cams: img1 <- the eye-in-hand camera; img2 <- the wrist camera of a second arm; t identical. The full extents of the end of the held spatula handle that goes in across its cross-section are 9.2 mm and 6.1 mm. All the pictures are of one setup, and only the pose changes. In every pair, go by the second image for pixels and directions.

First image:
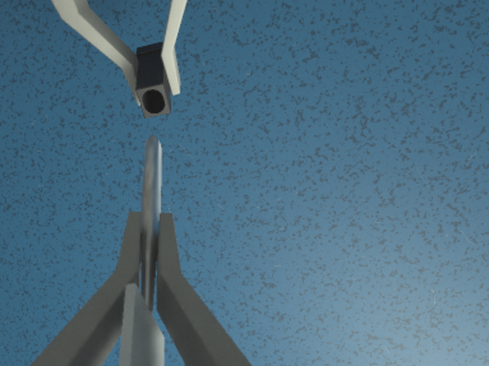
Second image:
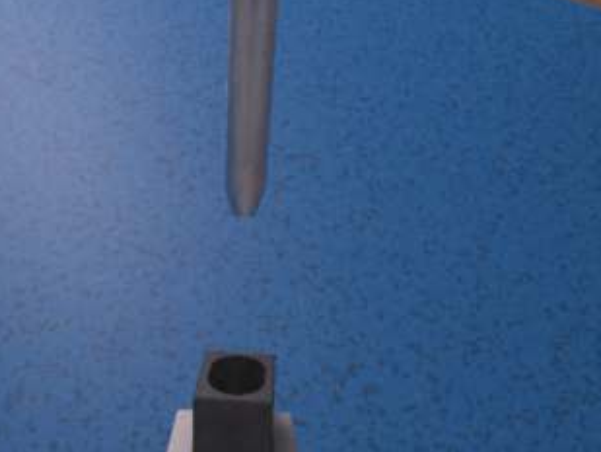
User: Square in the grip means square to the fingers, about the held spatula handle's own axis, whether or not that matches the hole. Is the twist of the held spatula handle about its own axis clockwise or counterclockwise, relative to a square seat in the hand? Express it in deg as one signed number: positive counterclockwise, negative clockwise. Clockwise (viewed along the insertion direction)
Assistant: 15.8
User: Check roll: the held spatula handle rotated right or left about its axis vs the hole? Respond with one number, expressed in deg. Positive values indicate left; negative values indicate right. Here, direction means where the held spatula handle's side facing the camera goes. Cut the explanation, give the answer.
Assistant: 0.0
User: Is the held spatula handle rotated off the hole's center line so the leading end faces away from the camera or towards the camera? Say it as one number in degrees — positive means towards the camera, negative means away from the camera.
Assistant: 0.0
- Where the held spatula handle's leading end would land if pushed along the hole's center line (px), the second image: (237, 368)
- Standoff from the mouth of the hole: 28.0 mm

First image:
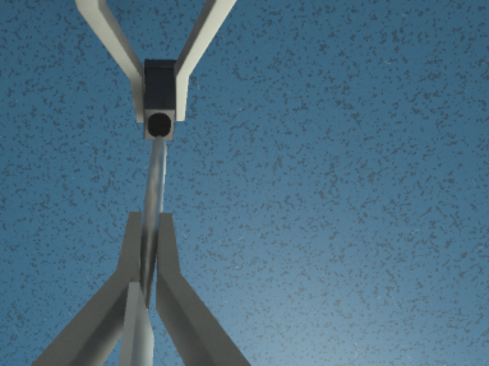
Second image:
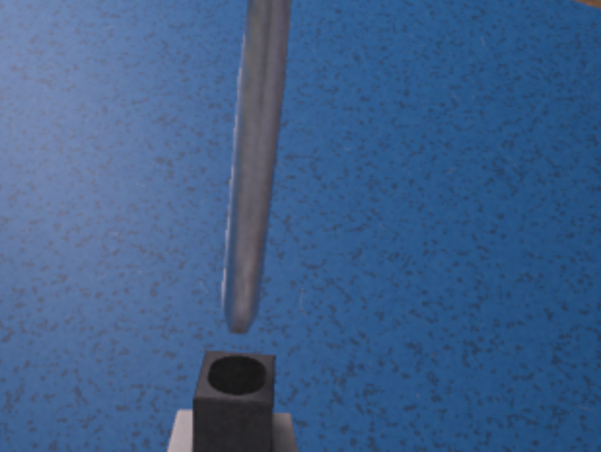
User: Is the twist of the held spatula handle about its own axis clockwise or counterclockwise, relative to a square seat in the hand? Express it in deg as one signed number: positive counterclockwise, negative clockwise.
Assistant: 8.6
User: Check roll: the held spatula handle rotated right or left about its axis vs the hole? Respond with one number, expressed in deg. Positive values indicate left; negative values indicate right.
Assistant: -8.1
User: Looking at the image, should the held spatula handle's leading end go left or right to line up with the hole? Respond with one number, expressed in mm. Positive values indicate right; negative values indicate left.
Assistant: 0.2
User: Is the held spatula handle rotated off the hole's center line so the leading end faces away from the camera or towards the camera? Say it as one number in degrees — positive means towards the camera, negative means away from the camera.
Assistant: -0.5
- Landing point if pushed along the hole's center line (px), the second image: (236, 367)
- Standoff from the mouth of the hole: 8.2 mm

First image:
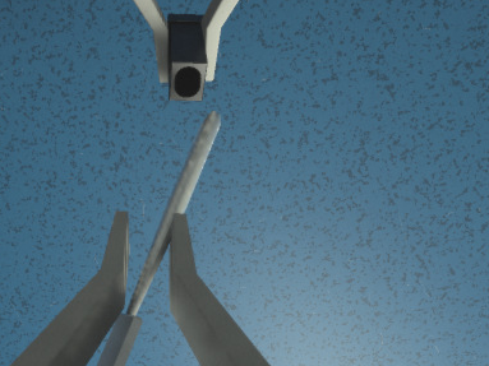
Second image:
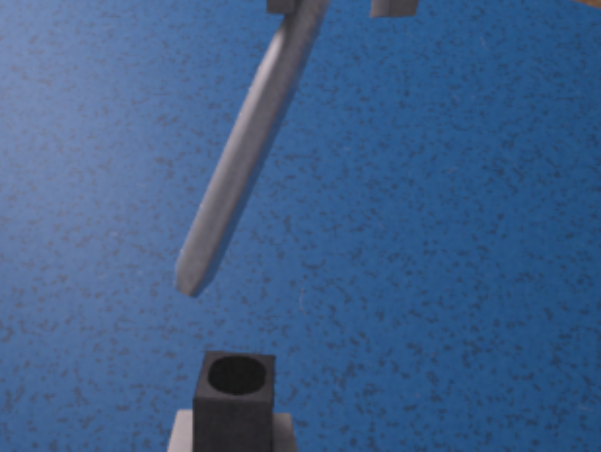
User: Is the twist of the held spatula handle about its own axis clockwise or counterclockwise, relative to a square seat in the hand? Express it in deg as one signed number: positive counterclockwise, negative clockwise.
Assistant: -12.6
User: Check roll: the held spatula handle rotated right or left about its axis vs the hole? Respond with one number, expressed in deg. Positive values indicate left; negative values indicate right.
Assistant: 16.6
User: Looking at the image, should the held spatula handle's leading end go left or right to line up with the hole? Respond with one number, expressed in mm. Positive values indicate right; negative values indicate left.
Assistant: 9.3
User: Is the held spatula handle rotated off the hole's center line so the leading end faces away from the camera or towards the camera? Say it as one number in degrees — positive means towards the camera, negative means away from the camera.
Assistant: 19.3
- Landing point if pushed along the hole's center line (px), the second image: (186, 351)
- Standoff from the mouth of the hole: 11.8 mm

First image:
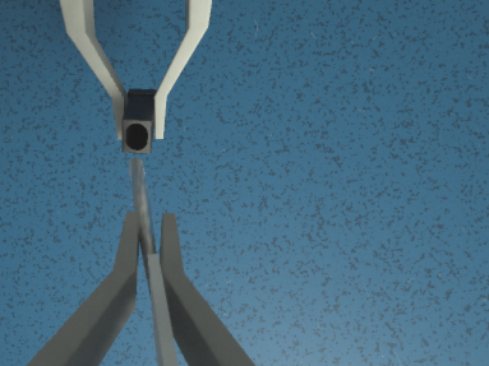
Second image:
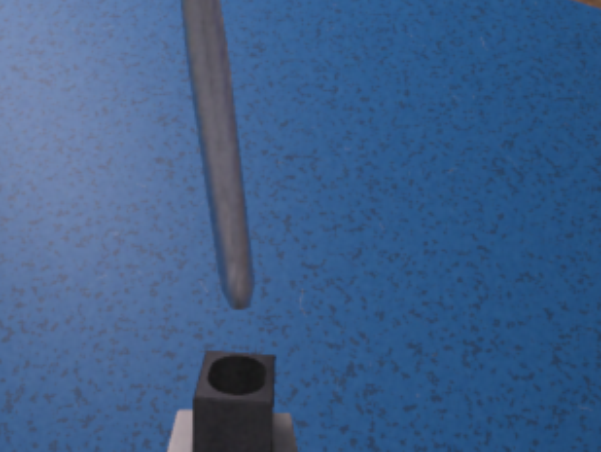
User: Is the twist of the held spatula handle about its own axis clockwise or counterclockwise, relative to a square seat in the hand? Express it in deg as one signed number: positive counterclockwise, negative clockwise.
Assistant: 5.1
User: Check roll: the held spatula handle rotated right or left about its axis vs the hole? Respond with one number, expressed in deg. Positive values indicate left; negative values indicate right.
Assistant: -5.3
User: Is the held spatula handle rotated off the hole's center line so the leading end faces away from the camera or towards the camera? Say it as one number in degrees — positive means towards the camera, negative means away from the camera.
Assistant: 0.5
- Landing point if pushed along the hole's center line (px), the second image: (238, 351)
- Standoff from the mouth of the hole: 10.0 mm
